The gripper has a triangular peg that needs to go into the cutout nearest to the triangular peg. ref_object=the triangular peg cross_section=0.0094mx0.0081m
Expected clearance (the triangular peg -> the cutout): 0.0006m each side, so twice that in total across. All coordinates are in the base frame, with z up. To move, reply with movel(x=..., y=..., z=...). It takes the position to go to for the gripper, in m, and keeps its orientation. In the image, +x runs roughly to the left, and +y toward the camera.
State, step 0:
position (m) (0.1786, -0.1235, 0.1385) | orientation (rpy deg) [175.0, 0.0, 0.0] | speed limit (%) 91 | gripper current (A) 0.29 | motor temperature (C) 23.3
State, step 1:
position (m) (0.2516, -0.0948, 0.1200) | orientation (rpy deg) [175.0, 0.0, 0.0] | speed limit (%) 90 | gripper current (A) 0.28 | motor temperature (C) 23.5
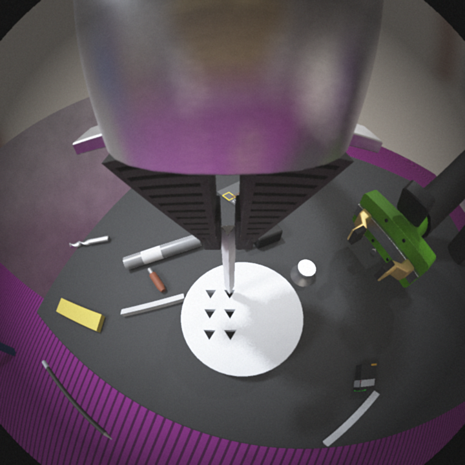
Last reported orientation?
[175.0, 0.0, 0.0]
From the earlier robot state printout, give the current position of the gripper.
(0.2516, -0.0948, 0.1200)
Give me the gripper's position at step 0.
(0.1786, -0.1235, 0.1385)
